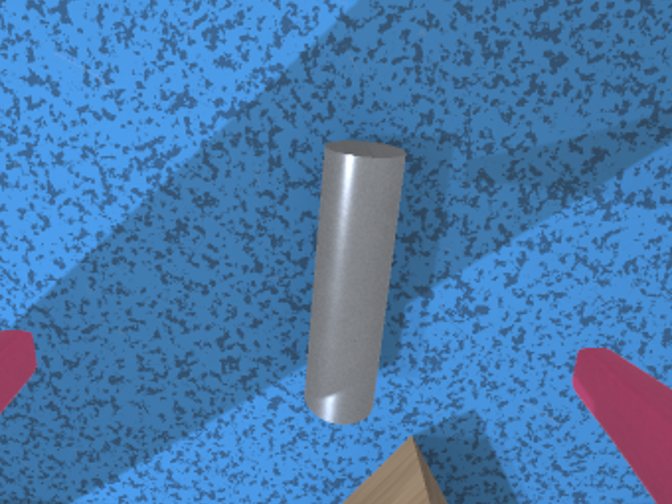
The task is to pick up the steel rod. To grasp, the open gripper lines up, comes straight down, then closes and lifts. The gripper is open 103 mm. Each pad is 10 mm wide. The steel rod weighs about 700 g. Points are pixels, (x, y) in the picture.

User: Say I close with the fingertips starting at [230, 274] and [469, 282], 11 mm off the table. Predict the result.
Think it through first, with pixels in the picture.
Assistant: Way in: clear.
The fingers overlap it by 20 mm from their tips.
Width at the pads: 31 mm
Once gripped, the pads press on it head-on.
Weight: about 700 g
Center of mass: [350, 282], 0 mm horizontally from the middle of where it's gripped
The pads can hold that.
Answer: It's held firmly, and lifts cleanly.
